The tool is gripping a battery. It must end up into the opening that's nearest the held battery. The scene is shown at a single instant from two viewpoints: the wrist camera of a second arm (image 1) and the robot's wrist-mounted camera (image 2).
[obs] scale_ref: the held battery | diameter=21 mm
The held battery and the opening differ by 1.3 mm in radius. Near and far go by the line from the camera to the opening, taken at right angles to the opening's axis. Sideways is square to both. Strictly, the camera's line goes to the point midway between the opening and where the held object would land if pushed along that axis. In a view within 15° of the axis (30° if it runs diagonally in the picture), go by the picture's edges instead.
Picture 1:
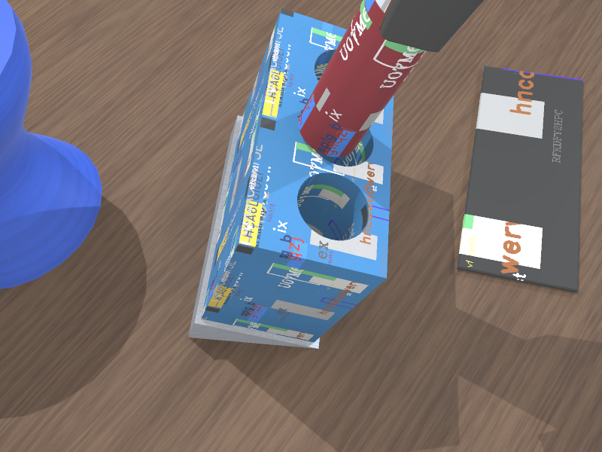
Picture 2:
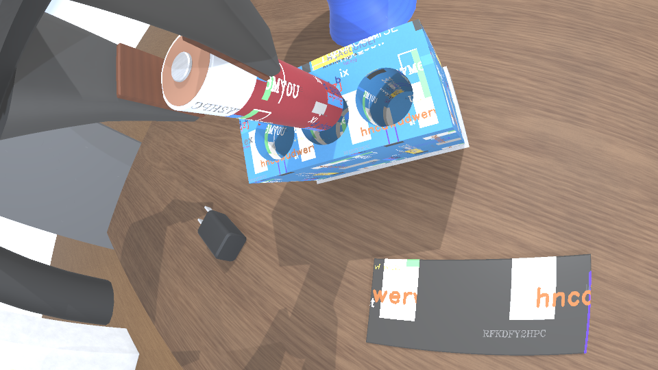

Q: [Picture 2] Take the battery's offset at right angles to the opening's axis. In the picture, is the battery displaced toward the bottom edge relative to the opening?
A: No
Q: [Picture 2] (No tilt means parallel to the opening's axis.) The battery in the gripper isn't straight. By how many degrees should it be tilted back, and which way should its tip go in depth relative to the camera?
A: 3°, tip toward the camera
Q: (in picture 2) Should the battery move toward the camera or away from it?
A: toward
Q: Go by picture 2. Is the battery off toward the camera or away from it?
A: away
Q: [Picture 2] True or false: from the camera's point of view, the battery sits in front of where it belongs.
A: False
